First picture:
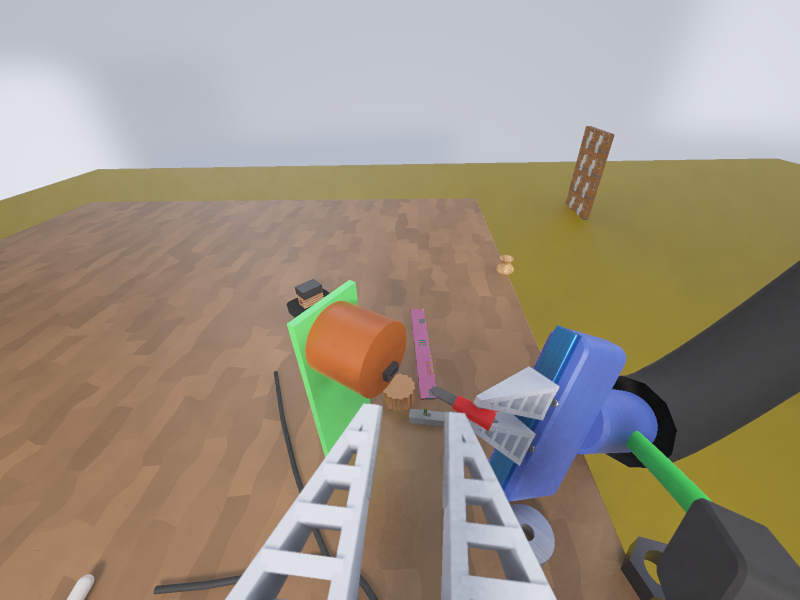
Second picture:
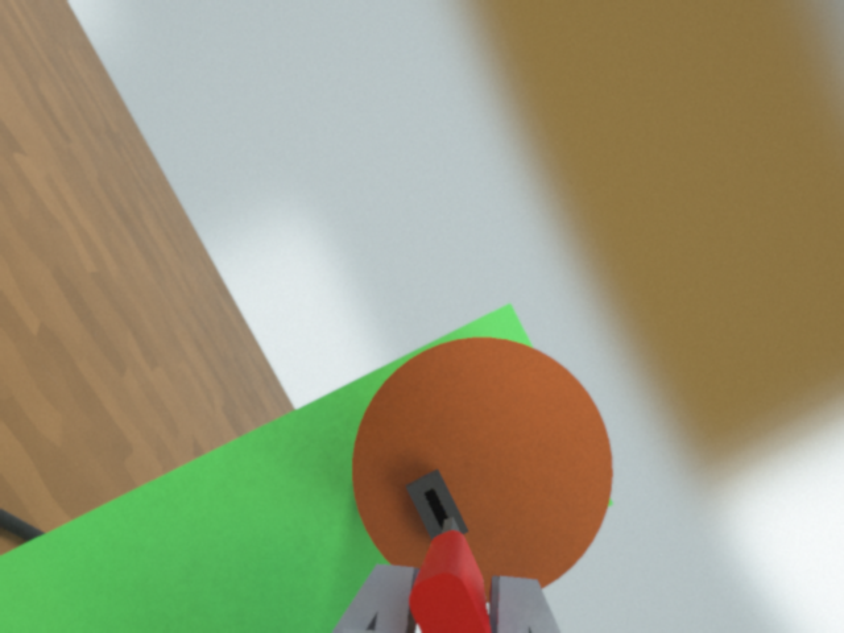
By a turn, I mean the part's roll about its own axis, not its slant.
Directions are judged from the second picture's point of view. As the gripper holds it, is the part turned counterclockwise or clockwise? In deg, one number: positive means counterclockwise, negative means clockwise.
+29
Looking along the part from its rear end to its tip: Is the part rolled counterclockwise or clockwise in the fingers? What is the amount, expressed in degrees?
Counterclockwise, 29°
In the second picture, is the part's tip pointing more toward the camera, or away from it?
Away
